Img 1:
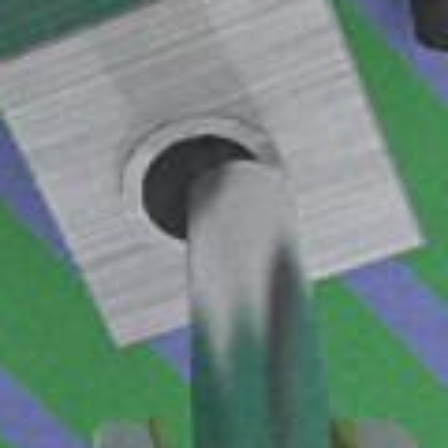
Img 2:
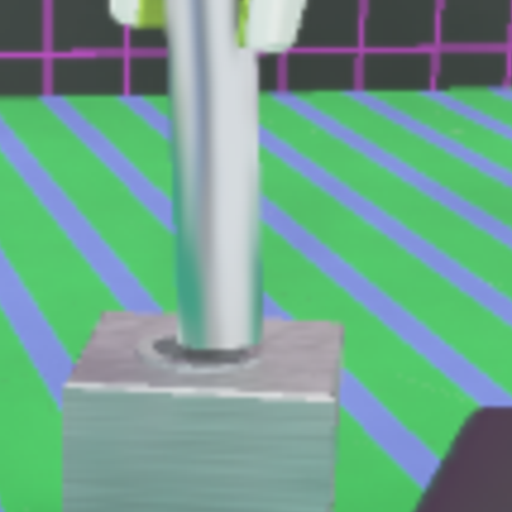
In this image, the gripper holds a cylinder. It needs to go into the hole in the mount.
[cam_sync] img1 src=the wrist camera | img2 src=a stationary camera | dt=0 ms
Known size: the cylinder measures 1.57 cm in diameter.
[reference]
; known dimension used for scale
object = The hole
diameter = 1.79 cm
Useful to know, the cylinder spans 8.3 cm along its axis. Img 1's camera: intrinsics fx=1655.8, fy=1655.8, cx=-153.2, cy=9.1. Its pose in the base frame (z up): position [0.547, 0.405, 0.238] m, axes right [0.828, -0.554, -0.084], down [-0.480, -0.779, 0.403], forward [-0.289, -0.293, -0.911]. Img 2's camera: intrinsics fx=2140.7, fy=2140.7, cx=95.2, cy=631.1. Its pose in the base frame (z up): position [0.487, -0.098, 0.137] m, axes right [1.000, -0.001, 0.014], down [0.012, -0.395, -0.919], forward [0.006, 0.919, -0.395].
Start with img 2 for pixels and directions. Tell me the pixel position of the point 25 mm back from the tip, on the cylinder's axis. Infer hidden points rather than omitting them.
x=216, y=202

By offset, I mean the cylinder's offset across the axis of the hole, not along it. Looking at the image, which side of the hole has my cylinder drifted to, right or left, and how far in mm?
Right, 3.7 mm

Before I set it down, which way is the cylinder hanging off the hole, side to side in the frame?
Right

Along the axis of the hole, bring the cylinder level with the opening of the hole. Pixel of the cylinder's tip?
x=220, y=353

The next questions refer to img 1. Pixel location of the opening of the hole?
x=204, y=190

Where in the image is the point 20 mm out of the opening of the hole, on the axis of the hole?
x=221, y=266

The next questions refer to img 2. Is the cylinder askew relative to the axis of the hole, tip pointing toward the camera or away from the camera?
toward

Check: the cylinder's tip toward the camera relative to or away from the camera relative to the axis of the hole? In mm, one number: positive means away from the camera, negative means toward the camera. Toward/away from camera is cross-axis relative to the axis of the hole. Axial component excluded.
-3.9

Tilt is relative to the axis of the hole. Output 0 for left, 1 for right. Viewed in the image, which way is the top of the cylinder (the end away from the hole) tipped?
0

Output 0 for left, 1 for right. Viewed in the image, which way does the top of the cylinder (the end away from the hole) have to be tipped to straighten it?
1

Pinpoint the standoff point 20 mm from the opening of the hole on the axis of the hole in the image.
x=204, y=240

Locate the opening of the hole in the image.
x=200, y=347

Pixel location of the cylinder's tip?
x=220, y=340

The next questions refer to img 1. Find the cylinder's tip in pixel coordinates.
x=242, y=210

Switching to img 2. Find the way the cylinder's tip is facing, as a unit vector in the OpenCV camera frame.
[0.05, 0.94, 0.33]

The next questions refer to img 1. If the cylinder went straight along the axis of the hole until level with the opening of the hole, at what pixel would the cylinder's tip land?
x=240, y=200

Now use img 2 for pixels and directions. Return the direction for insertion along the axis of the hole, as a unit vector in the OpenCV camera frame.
[-0.01, 0.92, 0.40]
